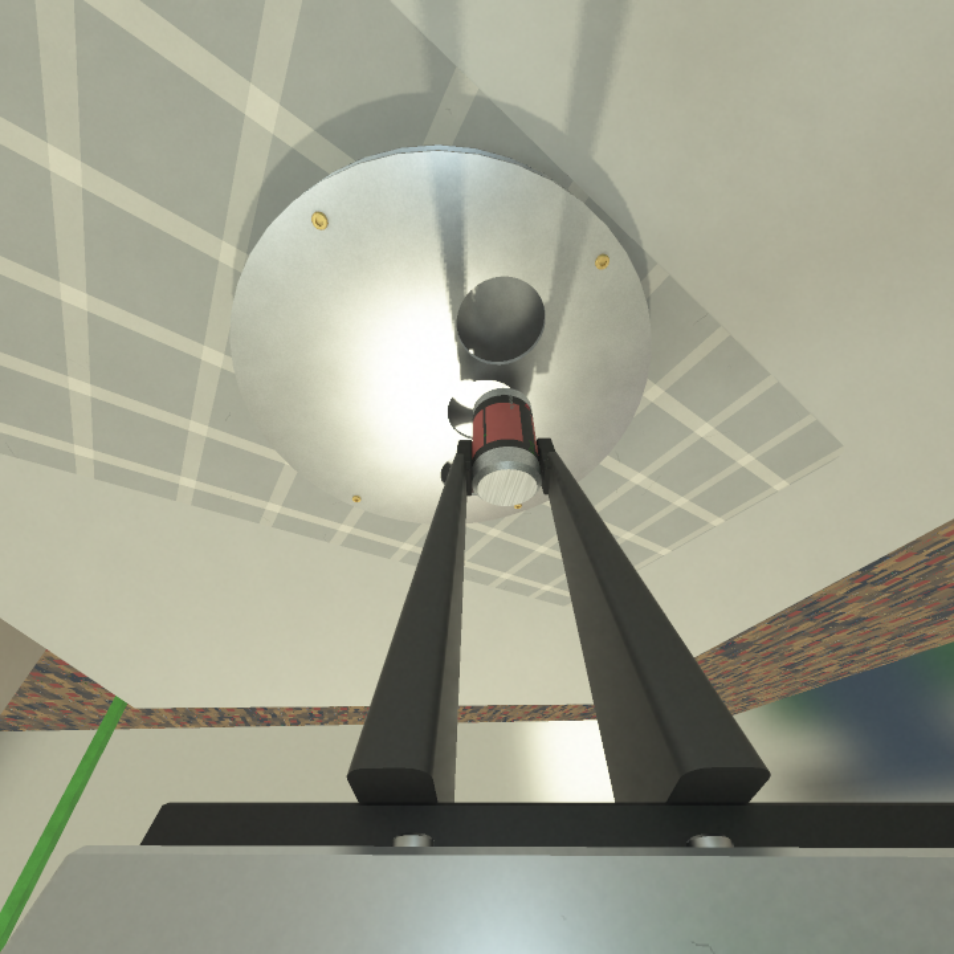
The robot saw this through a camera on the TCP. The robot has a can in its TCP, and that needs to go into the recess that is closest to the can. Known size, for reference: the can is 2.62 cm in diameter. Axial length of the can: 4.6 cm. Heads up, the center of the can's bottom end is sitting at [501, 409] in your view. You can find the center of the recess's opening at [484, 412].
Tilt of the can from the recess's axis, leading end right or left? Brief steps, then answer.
Leading end at [501, 409]
30 mm back along its center line: [505, 458]
If it were straight, that would be at [510, 454]
The difference has a component of 5.5 px left
At about 2.53 px/mm, that's 5.5 / 2.53 = 2.2 mm
Its rear end leans asin(2.2 / 30) = 4° that way, so its leading end points right
So: Right
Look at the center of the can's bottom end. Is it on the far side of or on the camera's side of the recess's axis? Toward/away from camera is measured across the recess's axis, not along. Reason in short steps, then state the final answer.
Leading end at [501, 409], recess at [484, 412]
Gap along the axis ≈ 7.8 mm
Pushed straight in, it lands at [500, 398]
Its miss has a component of 10.9 px towards the camera
Scale that way ≈ 1.74 px/mm
Offset = 10.9 / 1.74 = 6.3 mm
So: Camera's side
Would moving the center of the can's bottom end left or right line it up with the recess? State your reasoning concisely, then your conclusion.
Leading end at [501, 409], recess at [484, 412]
Gap along the axis ≈ 7.8 mm
Pushed straight in, it lands at [500, 398]
Its miss has a component of 17.7 px right
Scale that way ≈ 2.13 px/mm
Offset = 17.7 / 2.13 = 8.3 mm
So: Left
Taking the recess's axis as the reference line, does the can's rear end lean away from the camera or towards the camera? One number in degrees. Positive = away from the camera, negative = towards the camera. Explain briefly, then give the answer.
Leading end at [501, 409]
30 mm back along its center line: [505, 458]
If it were straight, that would be at [510, 454]
The difference has a component of 3.0 px away from the camera
At about 1.82 px/mm, that's 3.0 / 1.82 = 1.6 mm
Its rear end leans asin(1.6 / 30) = 3° that way, so its leading end points towards the camera
So: 3
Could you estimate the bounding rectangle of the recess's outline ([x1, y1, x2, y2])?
[447, 380, 520, 440]
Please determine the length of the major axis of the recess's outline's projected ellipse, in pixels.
74
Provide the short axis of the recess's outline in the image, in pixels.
60
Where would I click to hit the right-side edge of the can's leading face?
[526, 406]
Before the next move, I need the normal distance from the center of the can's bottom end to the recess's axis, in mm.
10.4
